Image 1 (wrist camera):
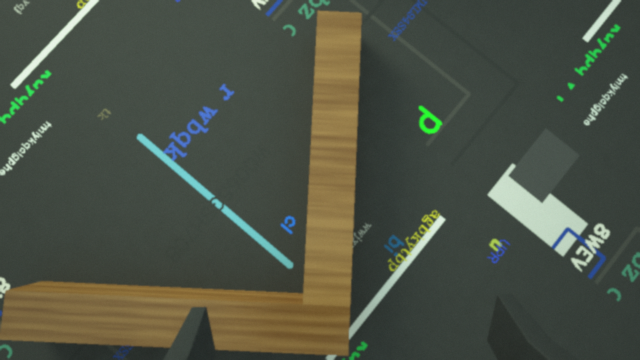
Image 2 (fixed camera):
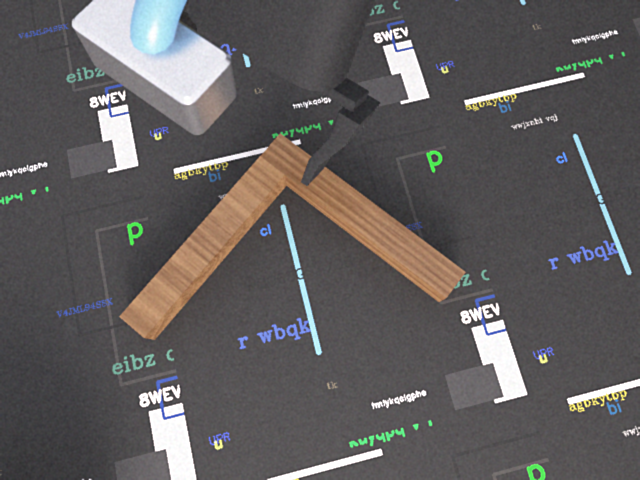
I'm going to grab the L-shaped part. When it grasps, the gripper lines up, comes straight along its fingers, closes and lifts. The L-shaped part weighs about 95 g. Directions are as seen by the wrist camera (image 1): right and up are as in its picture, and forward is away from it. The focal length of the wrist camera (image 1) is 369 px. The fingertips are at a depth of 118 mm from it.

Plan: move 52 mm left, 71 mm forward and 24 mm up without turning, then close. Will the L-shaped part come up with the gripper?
No.

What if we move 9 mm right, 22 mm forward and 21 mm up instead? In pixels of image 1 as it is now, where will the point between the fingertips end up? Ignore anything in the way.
(370, 246)
